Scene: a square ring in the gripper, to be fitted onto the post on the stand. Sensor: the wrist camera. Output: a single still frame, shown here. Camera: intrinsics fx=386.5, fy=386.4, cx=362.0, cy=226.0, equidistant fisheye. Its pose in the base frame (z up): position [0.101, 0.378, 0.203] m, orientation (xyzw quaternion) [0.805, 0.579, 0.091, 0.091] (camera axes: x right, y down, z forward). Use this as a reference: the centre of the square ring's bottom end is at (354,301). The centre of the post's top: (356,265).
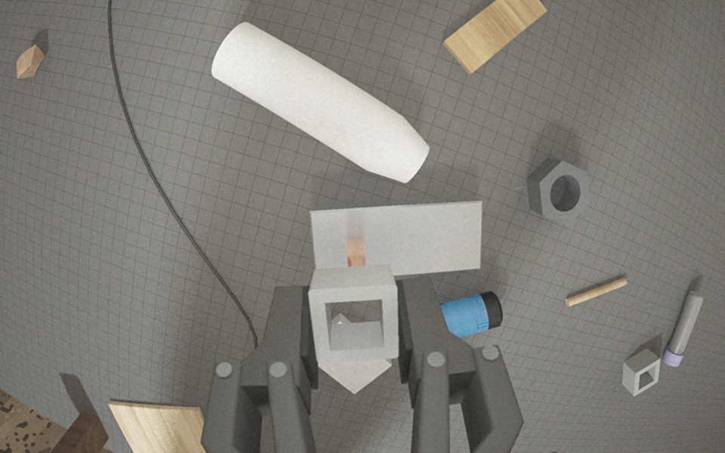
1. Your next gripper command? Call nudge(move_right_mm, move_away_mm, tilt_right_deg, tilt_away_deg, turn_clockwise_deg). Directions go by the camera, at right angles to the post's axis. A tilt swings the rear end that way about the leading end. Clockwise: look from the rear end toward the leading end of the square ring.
nudge(1.9, -1.0, 0, 0, 0)
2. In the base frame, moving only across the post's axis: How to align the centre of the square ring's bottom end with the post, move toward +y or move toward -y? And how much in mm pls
+y, 2.1 mm
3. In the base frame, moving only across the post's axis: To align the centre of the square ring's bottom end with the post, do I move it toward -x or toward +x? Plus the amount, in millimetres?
-x, 0.5 mm
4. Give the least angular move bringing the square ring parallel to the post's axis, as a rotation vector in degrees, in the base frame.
[0, 0, 0]
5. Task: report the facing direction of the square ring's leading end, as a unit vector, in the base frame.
[0.00, 0.00, -1.00]
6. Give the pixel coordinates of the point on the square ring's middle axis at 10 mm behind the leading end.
(354,314)
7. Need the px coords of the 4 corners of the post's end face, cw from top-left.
(351,260), (361,260), (362,269), (351,270)
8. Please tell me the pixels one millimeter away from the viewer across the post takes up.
2.1
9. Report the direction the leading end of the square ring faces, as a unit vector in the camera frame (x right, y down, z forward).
[-0.04, -0.25, 0.97]
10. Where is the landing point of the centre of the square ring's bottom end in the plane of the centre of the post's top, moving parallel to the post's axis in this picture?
(352,267)
